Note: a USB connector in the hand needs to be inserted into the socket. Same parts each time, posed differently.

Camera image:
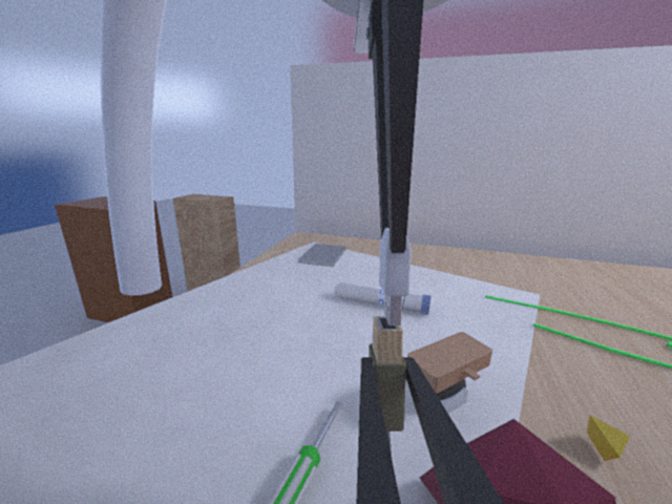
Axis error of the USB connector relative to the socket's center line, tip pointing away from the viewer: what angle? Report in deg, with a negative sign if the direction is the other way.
+1

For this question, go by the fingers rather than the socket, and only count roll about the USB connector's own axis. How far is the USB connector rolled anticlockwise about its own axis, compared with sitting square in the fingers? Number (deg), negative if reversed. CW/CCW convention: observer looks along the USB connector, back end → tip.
0

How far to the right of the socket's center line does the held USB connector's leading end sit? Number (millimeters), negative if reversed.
+2.1

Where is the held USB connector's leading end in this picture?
[392, 320]

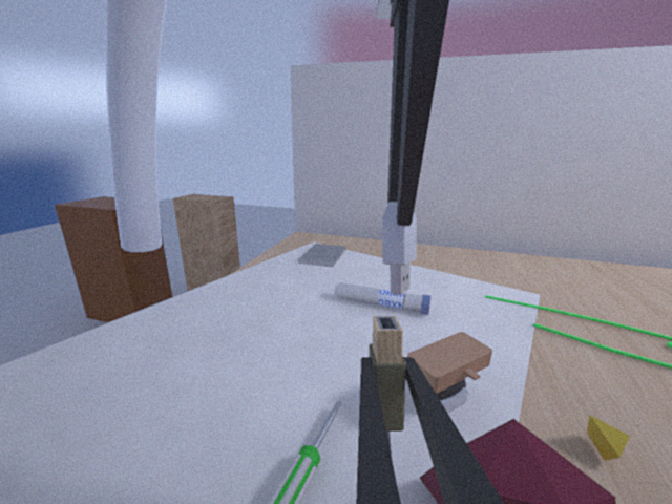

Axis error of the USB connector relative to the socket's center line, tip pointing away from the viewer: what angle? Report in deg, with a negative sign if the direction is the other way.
-1

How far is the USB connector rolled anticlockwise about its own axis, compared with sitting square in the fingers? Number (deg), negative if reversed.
-29

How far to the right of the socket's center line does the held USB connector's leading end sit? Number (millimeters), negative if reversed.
+5.0

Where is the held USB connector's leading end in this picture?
[400, 291]

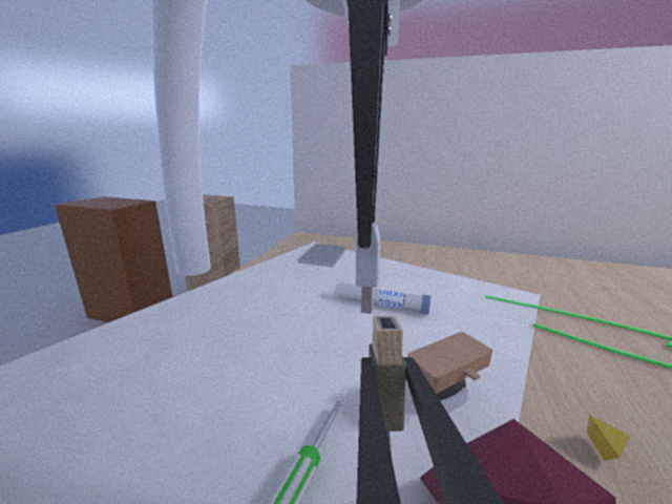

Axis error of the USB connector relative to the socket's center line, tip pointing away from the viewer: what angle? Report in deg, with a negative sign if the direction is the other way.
+5

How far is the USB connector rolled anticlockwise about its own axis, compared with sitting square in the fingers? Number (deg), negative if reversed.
0

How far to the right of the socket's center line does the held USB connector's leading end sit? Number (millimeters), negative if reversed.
-8.2

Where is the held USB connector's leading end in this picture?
[367, 308]

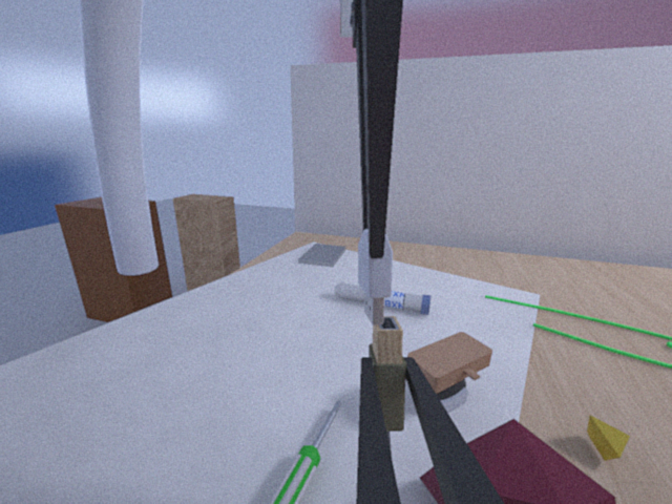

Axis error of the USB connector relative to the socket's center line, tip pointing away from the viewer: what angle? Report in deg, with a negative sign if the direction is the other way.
+8

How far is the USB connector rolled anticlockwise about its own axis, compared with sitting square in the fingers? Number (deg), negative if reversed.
+10

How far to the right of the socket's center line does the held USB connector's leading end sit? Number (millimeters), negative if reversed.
-5.4

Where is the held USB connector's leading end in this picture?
[373, 318]

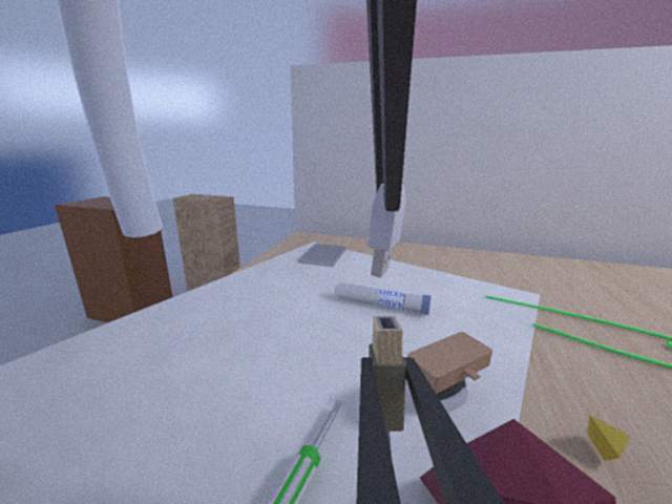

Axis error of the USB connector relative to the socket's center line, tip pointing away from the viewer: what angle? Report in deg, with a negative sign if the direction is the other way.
+13

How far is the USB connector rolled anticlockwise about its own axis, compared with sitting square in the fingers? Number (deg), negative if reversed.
-24

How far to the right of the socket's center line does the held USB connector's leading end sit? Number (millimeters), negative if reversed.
-3.2

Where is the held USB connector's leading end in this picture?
[379, 271]

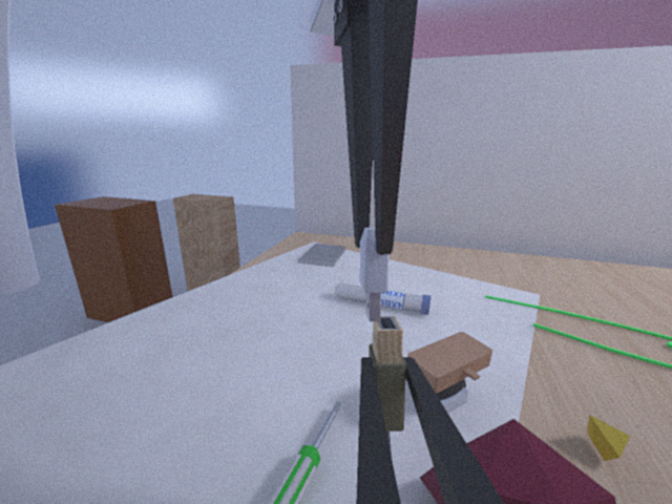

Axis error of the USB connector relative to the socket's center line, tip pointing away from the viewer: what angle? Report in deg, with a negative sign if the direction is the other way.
+1

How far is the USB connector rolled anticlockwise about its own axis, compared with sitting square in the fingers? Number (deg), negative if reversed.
-15

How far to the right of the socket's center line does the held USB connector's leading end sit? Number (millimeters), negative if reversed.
-5.8

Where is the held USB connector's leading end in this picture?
[372, 316]

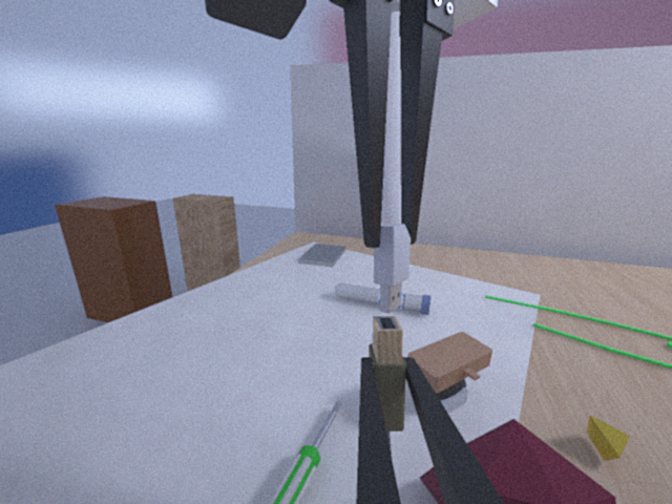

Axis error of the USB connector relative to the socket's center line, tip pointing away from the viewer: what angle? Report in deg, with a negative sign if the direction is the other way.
+3

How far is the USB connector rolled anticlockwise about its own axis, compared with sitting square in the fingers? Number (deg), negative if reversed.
+17

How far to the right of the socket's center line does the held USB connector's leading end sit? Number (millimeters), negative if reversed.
+1.4

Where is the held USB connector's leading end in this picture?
[390, 308]

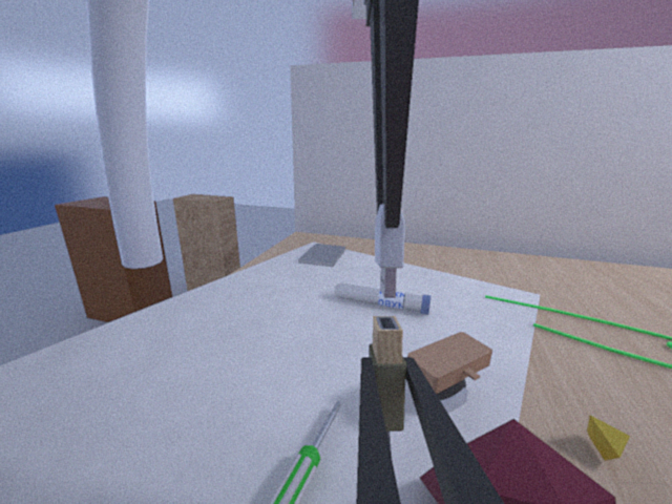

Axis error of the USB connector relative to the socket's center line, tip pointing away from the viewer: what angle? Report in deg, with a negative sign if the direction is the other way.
0

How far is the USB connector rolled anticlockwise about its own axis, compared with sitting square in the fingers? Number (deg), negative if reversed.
0

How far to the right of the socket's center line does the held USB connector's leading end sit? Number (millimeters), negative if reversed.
0.0

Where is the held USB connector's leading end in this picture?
[387, 294]
